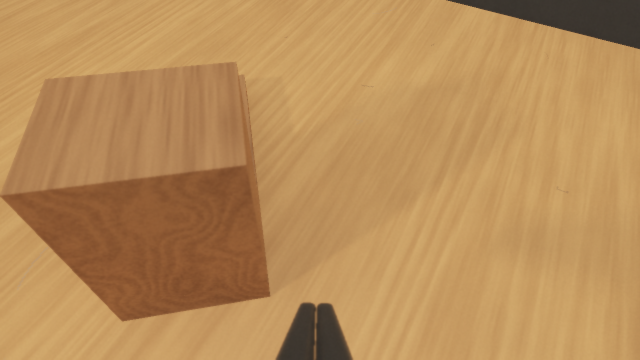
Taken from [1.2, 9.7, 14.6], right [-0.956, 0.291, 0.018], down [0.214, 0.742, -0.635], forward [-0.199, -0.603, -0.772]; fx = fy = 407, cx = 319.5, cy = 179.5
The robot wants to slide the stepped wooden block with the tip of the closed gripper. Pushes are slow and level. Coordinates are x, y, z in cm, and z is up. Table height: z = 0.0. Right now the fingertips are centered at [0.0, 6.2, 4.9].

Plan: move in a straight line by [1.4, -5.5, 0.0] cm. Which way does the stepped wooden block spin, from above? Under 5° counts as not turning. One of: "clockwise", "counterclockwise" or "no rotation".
counterclockwise
